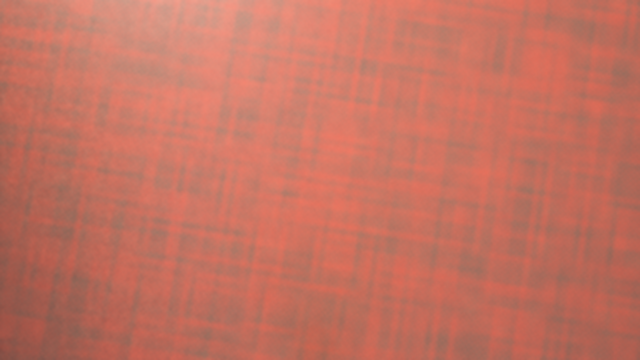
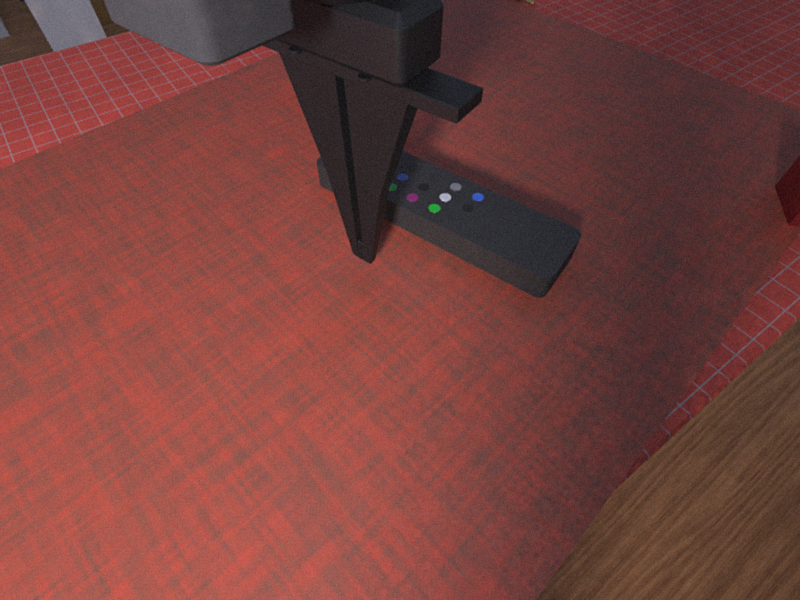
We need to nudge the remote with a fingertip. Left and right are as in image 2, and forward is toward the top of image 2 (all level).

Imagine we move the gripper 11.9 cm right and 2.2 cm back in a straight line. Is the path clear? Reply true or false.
false
